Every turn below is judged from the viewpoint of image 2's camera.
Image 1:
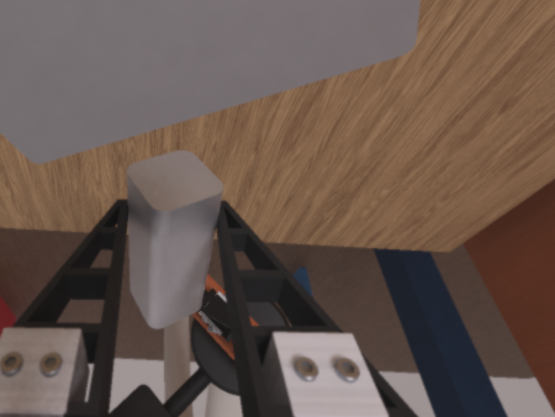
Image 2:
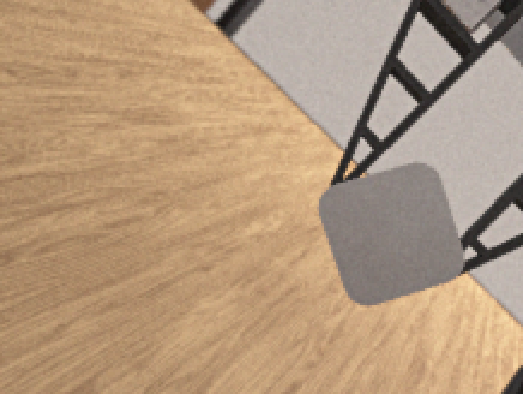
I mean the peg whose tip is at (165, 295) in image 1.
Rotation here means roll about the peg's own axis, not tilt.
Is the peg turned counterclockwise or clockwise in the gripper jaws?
clockwise

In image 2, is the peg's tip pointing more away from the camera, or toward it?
toward
